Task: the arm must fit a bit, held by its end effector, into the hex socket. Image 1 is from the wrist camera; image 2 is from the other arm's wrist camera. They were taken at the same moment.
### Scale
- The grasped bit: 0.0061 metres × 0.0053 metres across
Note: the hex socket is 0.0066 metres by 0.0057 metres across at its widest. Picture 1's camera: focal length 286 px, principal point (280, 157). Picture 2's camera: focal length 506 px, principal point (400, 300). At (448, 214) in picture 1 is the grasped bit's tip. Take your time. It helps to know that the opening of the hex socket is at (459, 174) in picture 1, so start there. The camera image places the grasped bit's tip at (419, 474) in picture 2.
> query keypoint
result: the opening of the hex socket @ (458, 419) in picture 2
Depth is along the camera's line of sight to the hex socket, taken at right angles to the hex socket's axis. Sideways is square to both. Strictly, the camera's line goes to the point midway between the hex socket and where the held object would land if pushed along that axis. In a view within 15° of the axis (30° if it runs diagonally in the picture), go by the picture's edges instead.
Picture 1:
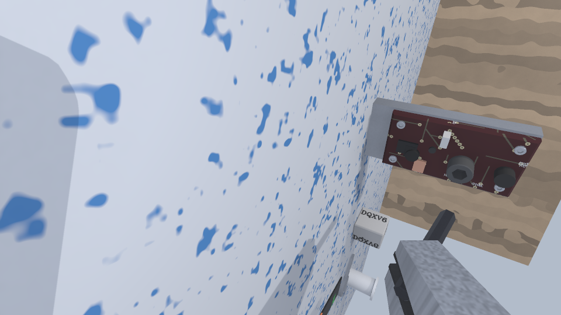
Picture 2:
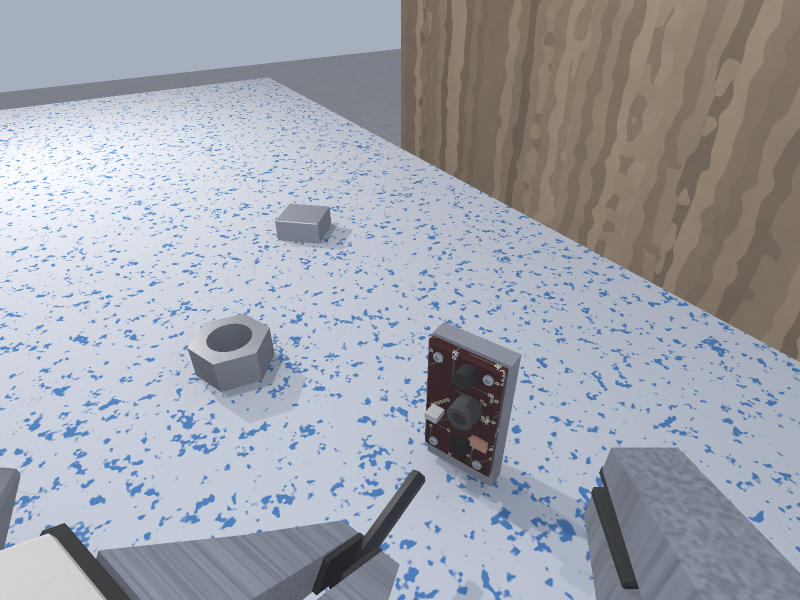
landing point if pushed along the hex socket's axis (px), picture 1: (454, 175)
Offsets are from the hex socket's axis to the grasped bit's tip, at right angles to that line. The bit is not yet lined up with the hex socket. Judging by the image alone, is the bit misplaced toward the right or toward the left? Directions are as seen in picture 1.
Toward the left
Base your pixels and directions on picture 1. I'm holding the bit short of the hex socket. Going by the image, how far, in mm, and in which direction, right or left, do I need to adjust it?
1.7 mm, right
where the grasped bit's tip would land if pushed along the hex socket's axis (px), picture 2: (460, 423)
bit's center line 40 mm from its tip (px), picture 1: (408, 282)
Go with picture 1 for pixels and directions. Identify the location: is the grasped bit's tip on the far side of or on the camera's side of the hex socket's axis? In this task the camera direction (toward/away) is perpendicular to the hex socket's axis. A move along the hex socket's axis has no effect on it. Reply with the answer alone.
far side
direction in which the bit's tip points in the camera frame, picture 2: [0.59, -0.62, 0.52]
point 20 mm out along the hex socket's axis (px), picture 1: (455, 201)
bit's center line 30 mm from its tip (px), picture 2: (366, 549)
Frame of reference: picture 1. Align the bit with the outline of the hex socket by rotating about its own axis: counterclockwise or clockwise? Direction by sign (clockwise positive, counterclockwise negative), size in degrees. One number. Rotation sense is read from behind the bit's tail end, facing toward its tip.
-2
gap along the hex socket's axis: 28.6 mm
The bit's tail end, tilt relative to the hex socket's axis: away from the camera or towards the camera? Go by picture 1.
towards
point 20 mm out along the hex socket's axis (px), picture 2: (430, 453)
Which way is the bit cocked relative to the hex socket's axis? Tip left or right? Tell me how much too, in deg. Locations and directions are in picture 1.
right, 11°
